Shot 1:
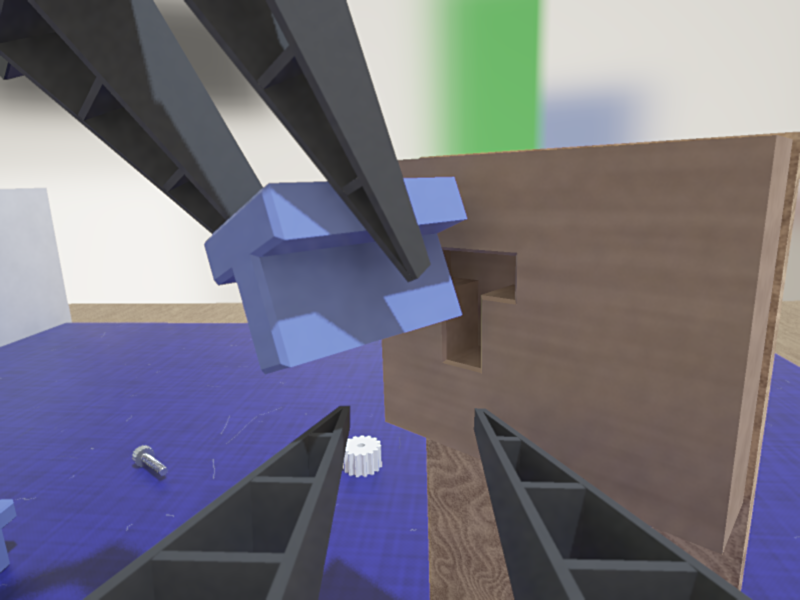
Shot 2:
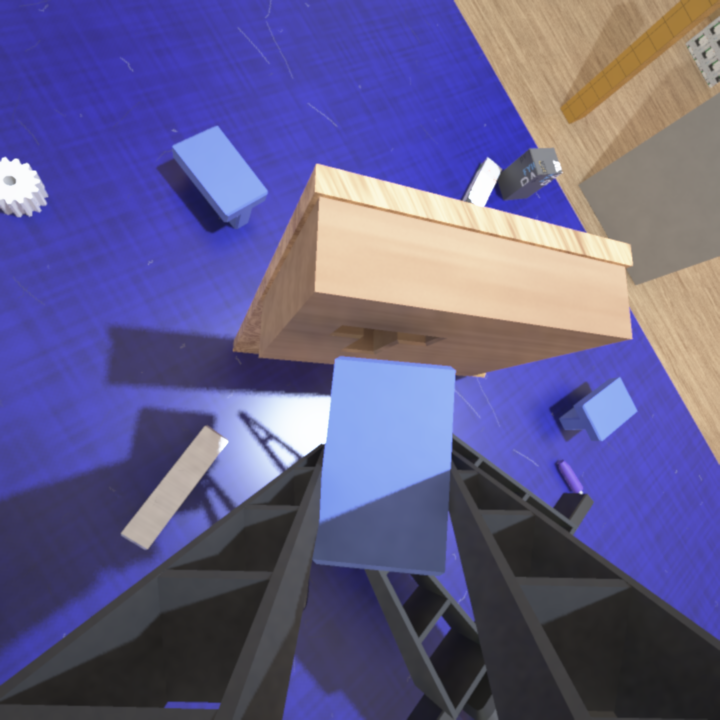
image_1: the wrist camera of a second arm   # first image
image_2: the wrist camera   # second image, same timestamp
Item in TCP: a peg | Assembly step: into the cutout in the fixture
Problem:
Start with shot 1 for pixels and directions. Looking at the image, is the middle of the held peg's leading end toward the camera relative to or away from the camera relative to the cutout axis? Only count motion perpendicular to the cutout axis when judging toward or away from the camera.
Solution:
Toward

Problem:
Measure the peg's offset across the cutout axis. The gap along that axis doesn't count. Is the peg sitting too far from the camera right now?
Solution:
No

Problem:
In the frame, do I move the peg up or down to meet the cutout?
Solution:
down

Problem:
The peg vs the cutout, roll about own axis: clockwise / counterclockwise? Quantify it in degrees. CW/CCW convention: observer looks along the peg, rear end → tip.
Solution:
Counterclockwise, 22°

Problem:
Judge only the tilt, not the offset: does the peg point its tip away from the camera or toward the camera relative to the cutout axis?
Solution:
Toward

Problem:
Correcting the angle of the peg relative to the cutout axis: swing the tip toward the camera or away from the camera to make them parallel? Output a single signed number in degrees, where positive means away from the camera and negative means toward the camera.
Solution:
4
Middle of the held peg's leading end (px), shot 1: [431, 259]
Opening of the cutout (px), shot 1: [461, 309]
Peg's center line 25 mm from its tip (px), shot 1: [360, 273]
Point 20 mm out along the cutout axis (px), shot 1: [417, 325]
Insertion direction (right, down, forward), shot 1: [0.67, -0.19, 0.72]
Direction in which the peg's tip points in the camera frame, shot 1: [0.73, -0.18, 0.67]
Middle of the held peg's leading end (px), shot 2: [392, 372]
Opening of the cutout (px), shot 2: [375, 343]
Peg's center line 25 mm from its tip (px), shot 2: [385, 454]
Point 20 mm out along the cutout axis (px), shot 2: [373, 400]
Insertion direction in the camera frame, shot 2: [0.02, -0.98, 0.21]
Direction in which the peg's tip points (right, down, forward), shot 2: [0.09, -0.97, 0.24]
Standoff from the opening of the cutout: 12.6 mm
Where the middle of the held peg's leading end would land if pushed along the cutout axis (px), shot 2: [393, 332]
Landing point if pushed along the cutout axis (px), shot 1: [459, 253]

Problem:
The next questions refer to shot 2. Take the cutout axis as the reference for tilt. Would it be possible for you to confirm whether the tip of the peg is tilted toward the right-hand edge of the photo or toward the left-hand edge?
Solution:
It is tilted toward the right-hand edge.

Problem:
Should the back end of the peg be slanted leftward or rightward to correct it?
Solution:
It should be slanted rightward.
